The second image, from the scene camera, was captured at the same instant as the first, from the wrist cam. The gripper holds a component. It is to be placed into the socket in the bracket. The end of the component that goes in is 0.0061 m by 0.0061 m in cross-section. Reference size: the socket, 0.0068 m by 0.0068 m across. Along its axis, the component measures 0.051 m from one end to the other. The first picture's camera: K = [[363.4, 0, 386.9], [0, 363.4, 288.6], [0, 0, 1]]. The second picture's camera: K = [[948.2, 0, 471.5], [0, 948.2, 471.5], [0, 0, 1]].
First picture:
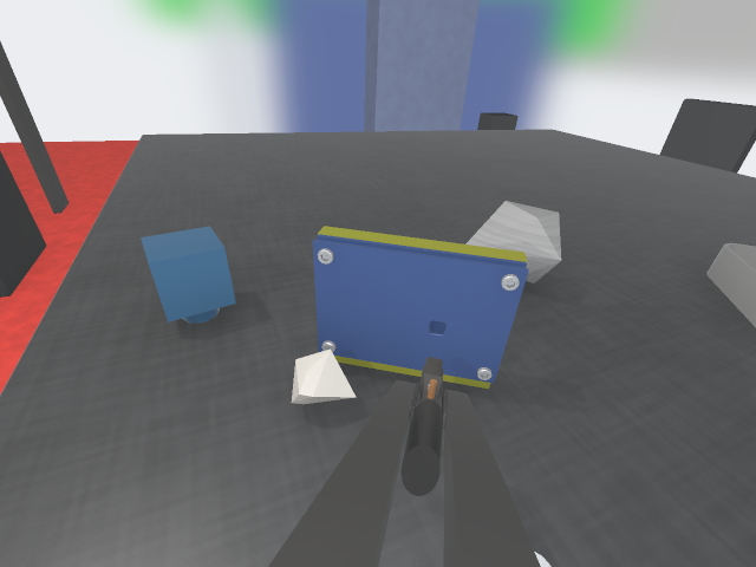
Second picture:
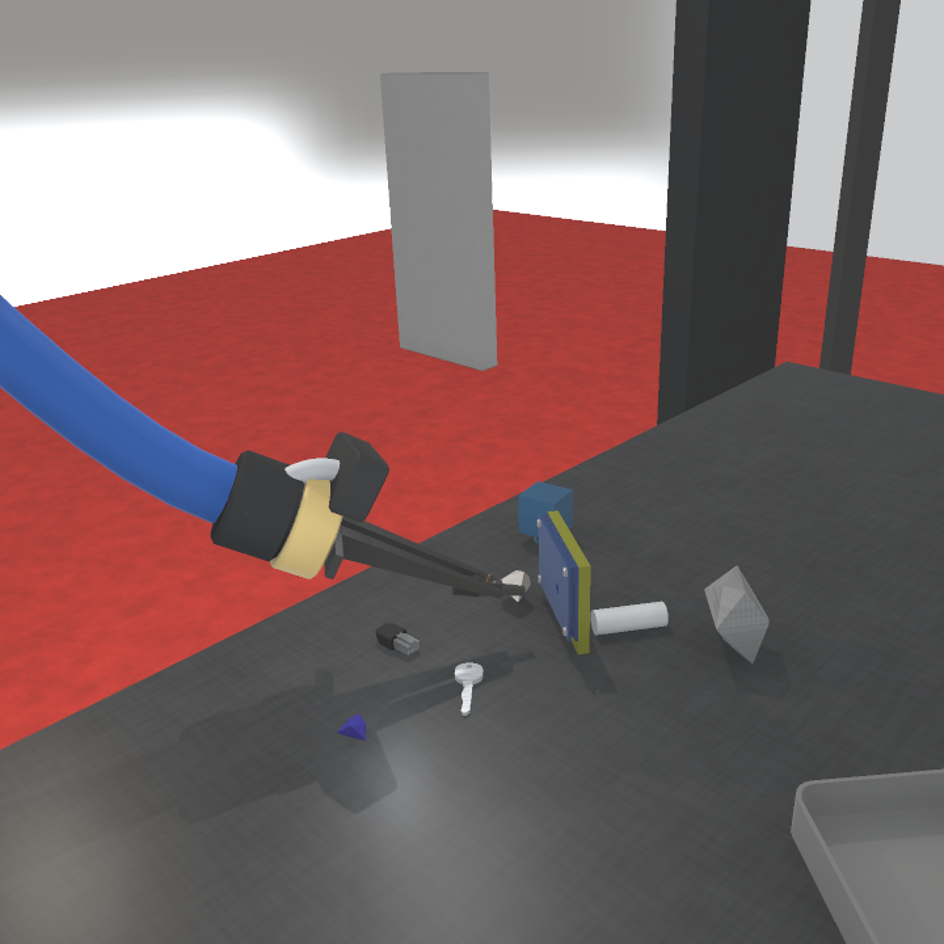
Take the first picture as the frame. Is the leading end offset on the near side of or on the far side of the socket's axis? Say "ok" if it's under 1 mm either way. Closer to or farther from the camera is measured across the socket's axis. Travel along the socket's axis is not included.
Near side
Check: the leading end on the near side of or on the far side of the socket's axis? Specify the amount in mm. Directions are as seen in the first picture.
Near side, 1.6 mm
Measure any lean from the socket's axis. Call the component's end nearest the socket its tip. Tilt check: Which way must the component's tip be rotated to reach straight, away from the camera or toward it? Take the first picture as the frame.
The tip must be rotated 14° toward the camera.
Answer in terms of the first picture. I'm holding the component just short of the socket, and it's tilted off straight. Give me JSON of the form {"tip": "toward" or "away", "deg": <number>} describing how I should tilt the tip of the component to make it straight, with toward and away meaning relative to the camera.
{"tip": "toward", "deg": 14}
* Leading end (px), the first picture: (433, 364)
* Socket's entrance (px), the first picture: (437, 328)
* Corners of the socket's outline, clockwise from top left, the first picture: (430, 320), (446, 323), (444, 335), (428, 333)
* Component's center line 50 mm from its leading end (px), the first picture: (420, 469)
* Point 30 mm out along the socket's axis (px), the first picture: (431, 379)
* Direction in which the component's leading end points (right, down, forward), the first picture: [0.18, -0.31, 0.93]
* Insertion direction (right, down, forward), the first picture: [0.18, -0.52, 0.83]
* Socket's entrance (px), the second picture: (557, 588)
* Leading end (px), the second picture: (523, 591)
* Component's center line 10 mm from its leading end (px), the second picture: (510, 589)
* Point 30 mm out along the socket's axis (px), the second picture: (515, 594)
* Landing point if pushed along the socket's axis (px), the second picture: (557, 586)
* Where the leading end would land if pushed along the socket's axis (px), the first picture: (437, 325)
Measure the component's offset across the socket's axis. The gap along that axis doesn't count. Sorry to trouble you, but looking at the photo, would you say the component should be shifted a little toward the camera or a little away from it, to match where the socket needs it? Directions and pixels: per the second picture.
away
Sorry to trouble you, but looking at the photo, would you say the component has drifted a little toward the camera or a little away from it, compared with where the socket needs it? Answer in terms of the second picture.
toward
